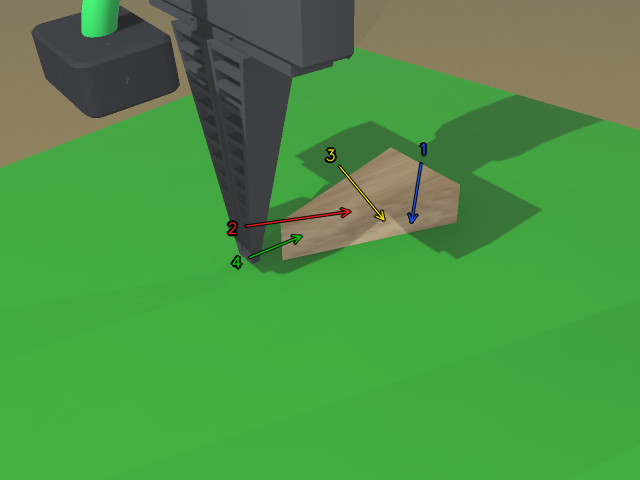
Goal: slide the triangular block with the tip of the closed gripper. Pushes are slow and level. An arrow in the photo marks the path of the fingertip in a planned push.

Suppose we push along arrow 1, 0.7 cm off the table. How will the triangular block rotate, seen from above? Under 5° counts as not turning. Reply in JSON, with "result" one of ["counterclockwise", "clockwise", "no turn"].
{"result": "clockwise"}
